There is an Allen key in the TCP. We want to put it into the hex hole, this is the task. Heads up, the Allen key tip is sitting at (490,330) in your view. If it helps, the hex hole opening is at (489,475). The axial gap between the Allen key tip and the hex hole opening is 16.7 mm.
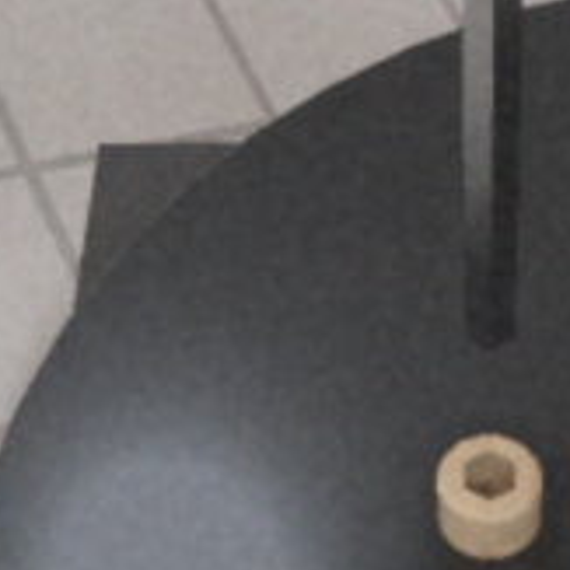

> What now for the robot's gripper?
It's lined up and straight, so guide it straight in.
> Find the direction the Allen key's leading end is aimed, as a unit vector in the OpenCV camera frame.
[0.10, 0.56, 0.82]
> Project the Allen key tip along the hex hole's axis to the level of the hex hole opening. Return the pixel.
(489,474)
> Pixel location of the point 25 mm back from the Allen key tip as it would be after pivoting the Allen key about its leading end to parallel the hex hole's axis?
(492,42)
